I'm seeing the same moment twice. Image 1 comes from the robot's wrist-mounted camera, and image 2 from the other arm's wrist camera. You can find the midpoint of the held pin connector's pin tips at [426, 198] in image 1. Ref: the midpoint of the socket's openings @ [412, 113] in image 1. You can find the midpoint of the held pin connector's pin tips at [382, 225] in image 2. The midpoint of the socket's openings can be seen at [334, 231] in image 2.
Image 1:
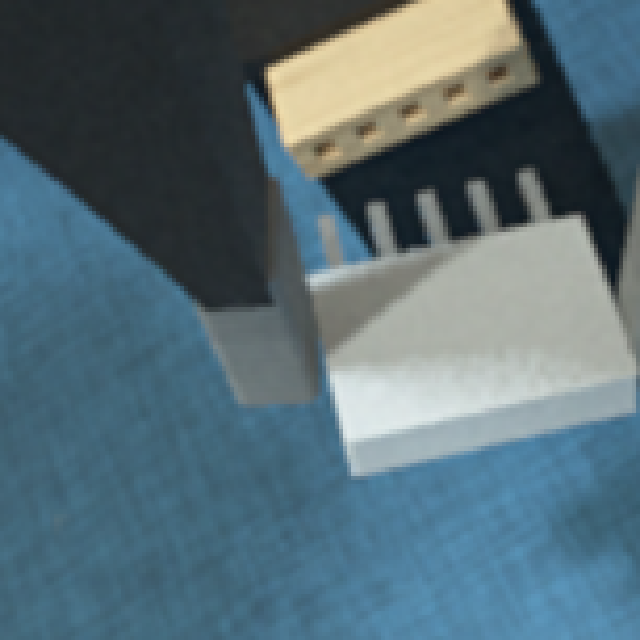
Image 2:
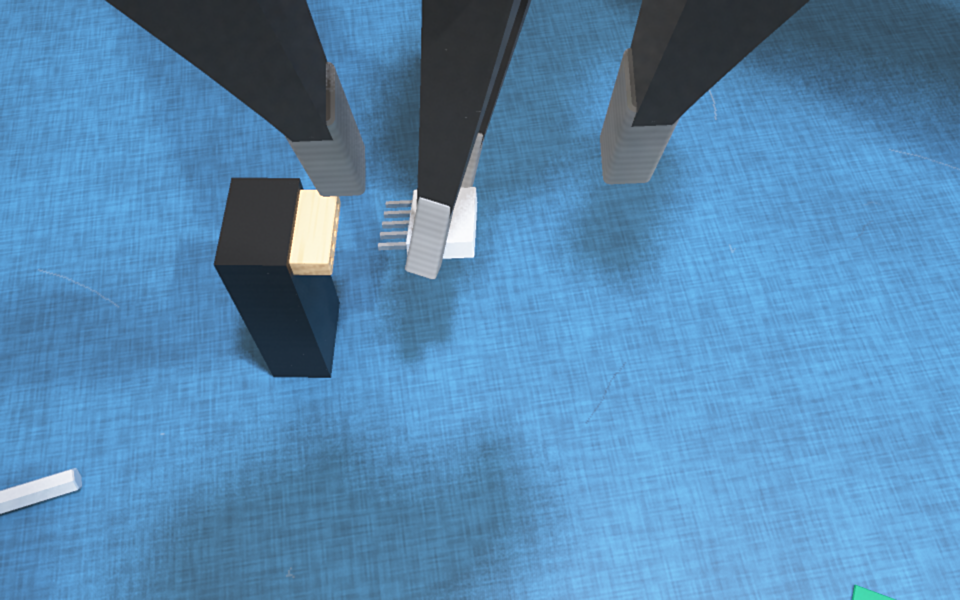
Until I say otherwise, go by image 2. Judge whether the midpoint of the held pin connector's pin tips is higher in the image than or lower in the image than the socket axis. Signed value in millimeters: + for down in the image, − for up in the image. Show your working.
Leading end at [382, 225], socket at [334, 231]
Gap along the axis ≈ 15.4 mm
Pushed straight in, it lands at [332, 224]
Its miss has a component of 6.9 px up in the image
Scale that way ≈ 3.25 px/mm
Offset = 6.9 / 3.25 = 2.1 mm
So: -2.1
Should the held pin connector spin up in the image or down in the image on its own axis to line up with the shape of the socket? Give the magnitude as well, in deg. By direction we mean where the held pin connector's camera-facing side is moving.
Down, 16°
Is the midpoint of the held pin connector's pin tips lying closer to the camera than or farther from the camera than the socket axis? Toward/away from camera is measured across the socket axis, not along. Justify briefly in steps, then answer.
Image 2: leading end at [382, 225], socket at [334, 231]
Image 1: leading end at [426, 198], socket at [412, 113]
Let g be the gap along the axis, d the offset away from image 2's camera, and s the offset downward in image 2
s ≈ -2.1 mm
In image 2 it looks 14.4 mm out along the axis: 0.98 g + 0.19 d = 14.4
In image 1 it looks -1.3 mm across the axis (right is positive): 0.69 d - 0.73 s = -1.3
Solving: g = 15.5 mm, d = -4.1 mm
So: Closer
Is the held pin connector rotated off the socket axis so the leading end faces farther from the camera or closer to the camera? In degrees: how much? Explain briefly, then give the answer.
If it were straight, the held pin connector would be seen about 82° from end-on
It's seen about 79° from end-on
Its tail end leans 82 - 79 = 3° closer to the camera, so its leading end points farther from the camera
So: Farther, 3°
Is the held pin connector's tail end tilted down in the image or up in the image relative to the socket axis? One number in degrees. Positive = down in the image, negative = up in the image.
-3
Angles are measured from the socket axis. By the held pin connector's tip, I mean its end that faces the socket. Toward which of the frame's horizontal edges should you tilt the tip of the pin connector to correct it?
Toward the top edge
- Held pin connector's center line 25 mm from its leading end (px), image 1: [486, 395]
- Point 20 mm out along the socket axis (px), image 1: [457, 255]
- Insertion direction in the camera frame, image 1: [-0.24, -0.88, 0.42]
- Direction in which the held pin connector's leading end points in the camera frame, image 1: [-0.23, -0.85, 0.48]
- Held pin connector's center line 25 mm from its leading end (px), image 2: [463, 221]
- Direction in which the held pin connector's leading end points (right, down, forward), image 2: [-1.00, 0.04, 0.08]
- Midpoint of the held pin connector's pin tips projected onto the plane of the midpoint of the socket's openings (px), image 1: [392, 89]
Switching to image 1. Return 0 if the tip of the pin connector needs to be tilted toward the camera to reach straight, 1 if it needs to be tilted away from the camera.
0
